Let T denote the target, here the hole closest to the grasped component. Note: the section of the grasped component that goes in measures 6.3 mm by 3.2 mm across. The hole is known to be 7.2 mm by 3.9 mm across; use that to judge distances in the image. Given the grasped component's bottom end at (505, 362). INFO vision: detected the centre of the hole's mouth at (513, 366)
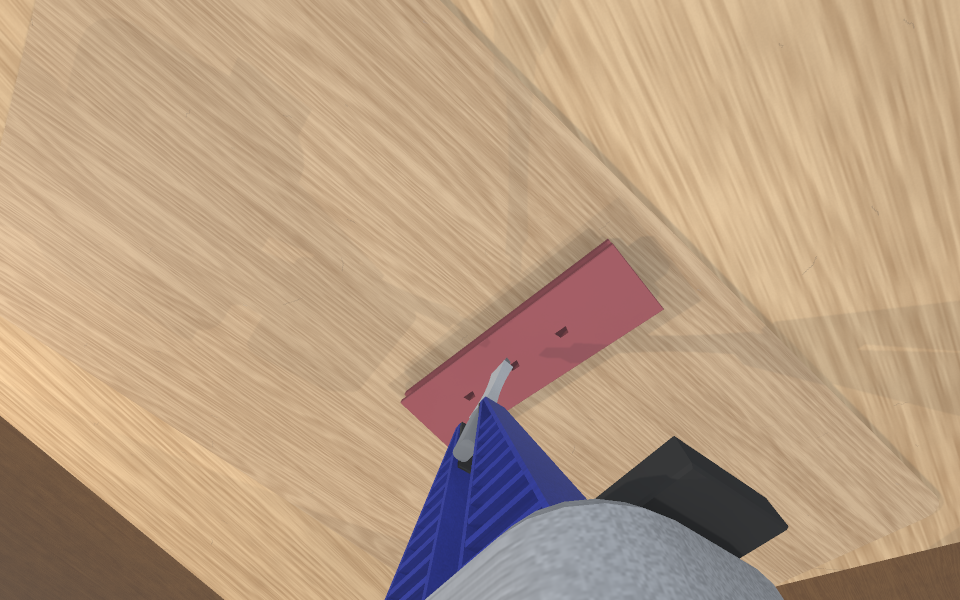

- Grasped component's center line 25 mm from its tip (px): (494, 387)
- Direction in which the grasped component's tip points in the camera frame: [0.27, -0.29, 0.92]
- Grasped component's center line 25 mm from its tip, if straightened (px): (503, 391)
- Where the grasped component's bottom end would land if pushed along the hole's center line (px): (506, 351)
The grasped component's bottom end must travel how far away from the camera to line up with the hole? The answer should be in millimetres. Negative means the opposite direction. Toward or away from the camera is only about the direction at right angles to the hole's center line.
8.8
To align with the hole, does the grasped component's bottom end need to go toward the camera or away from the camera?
Away
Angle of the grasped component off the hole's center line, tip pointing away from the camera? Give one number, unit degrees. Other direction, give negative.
4.0
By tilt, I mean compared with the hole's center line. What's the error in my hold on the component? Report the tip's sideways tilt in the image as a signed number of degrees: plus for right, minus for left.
9.9°
